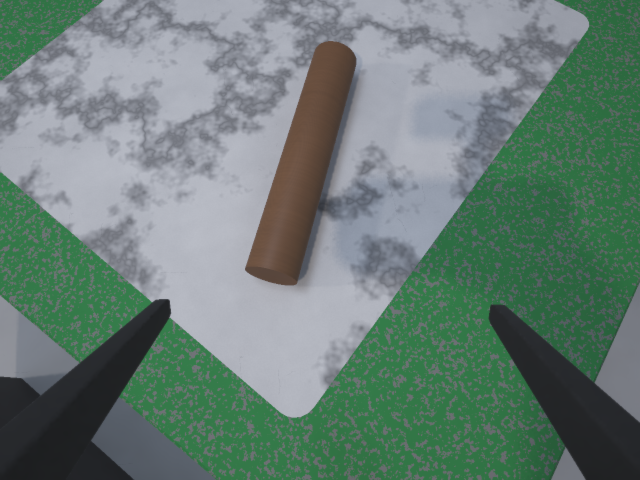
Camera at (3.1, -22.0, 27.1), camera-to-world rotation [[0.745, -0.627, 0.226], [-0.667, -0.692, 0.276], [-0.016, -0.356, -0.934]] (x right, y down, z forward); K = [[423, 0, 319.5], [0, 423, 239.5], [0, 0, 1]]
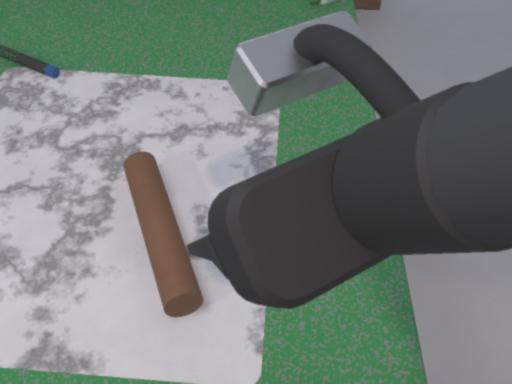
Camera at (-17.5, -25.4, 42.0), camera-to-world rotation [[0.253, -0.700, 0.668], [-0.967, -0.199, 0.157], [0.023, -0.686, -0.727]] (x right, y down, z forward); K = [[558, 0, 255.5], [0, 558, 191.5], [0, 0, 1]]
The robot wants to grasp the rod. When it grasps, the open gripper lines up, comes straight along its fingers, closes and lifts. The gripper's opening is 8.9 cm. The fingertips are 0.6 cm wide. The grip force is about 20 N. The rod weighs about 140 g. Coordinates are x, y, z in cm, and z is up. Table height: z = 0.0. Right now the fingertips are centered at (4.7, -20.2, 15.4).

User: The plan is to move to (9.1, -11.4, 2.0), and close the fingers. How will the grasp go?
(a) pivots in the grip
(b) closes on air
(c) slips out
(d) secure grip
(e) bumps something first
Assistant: d
